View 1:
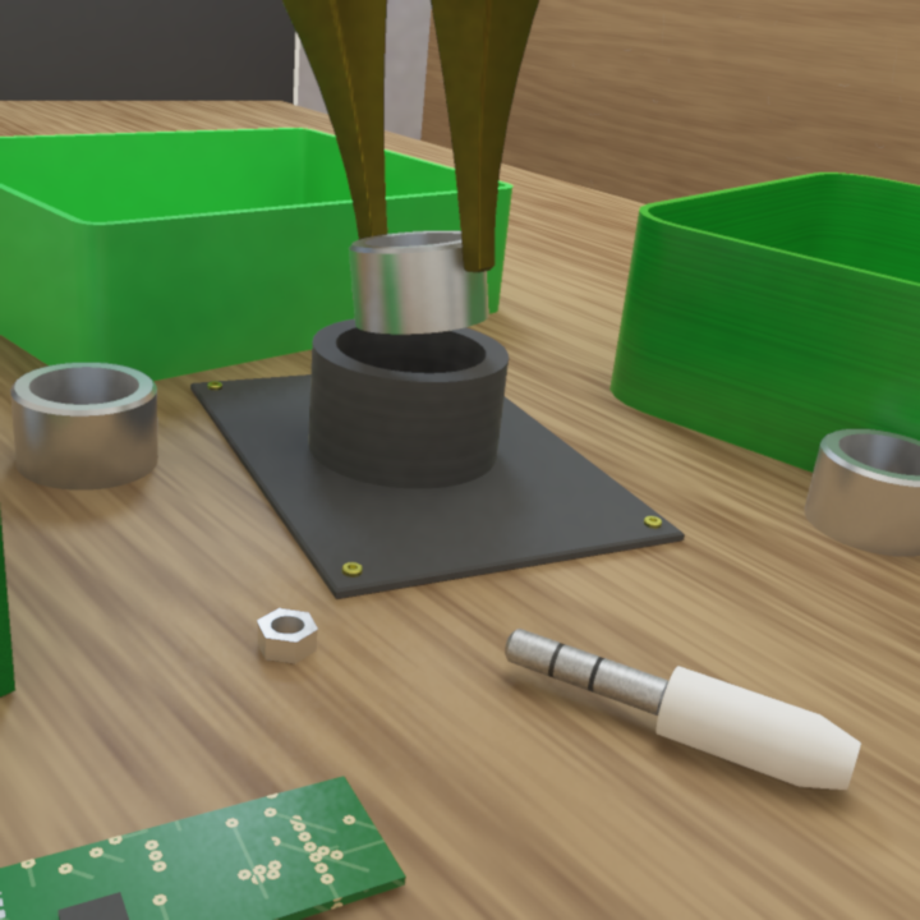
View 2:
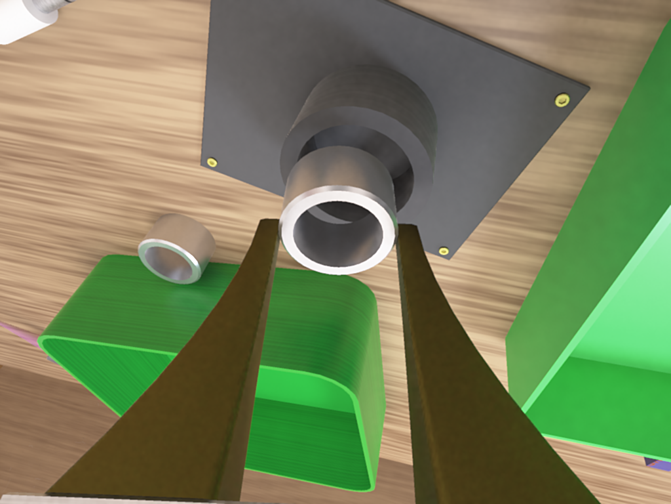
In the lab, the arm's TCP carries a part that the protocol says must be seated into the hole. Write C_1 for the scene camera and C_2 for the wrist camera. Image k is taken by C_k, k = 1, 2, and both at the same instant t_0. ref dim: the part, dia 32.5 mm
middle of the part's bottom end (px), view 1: x=422, y=319
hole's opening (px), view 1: x=411, y=346
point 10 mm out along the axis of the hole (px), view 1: x=414, y=308
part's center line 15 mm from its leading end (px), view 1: x=417, y=257
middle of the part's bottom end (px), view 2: x=339, y=193
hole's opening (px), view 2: x=354, y=178
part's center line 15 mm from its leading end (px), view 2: x=338, y=226
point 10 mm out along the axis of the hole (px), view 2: x=347, y=198
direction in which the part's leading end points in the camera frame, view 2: [0.03, -0.71, 0.71]
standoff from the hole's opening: 8 mm
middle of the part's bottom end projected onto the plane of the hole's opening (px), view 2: x=344, y=177
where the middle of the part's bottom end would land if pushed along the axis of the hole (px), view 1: x=419, y=350
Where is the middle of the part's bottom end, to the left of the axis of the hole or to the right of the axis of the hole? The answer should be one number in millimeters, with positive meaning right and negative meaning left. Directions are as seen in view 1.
2
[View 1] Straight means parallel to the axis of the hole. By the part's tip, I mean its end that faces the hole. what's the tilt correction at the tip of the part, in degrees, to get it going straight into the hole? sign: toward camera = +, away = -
-6.2°
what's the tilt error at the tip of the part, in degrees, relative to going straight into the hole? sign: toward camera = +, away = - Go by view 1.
+6.2°
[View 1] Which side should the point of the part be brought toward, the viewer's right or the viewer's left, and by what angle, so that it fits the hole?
The viewer's left, 8.8°
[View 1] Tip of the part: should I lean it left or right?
Left.
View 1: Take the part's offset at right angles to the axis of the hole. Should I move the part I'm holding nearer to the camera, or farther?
I should move it farther.
